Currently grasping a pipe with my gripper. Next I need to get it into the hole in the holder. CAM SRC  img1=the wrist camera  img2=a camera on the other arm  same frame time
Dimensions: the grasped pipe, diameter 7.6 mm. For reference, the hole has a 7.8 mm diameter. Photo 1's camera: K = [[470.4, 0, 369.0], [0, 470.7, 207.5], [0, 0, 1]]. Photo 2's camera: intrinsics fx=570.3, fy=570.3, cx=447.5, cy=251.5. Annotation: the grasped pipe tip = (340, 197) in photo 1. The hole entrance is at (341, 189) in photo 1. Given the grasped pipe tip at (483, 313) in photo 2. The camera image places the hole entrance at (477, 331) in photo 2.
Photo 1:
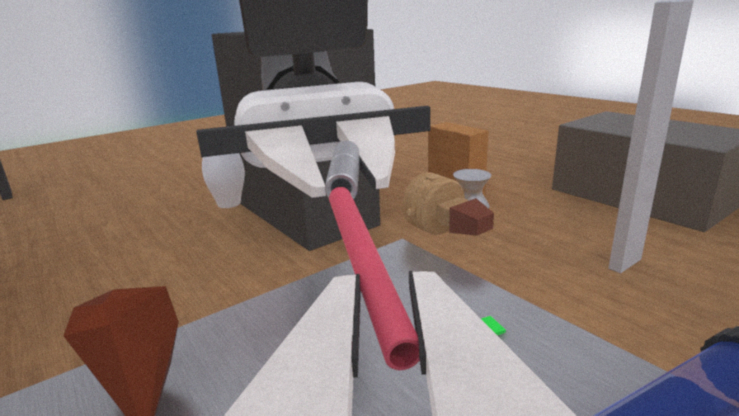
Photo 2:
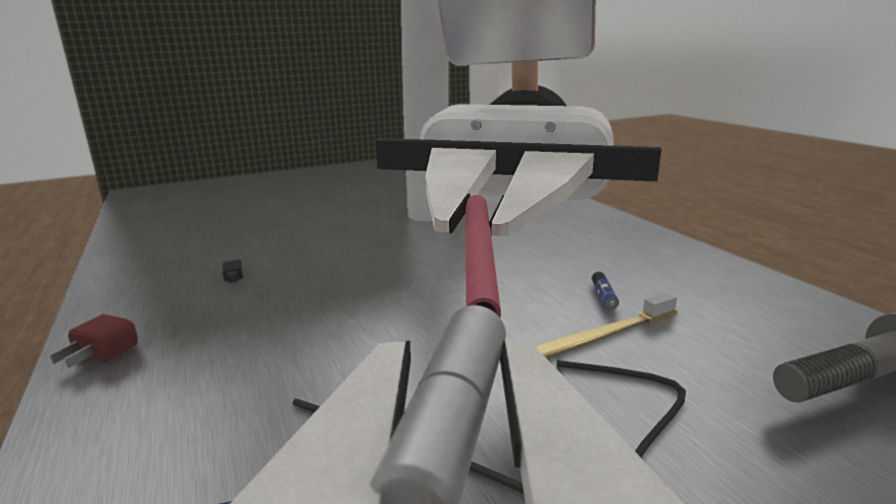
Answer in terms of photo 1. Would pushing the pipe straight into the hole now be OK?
No. Swing the pipe's tail end 11° left and 2° to the far side, pivoting on its leading end. Then slide it straight in.

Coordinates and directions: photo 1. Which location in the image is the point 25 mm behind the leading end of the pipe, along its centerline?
(352, 227)

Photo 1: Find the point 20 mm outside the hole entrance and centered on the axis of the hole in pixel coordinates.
(337, 211)

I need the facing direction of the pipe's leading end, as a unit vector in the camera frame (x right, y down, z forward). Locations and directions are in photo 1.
[-0.20, -0.37, 0.90]

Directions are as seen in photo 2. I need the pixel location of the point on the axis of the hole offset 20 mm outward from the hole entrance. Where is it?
(492, 290)

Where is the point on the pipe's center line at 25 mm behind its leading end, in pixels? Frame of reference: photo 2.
(480, 268)

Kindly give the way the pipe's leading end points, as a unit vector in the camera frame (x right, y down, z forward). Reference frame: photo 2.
[-0.03, 0.36, -0.93]

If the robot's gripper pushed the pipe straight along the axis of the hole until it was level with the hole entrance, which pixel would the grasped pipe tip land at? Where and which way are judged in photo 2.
(476, 331)

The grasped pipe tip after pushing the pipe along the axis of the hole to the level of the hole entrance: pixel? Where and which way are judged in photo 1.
(341, 189)
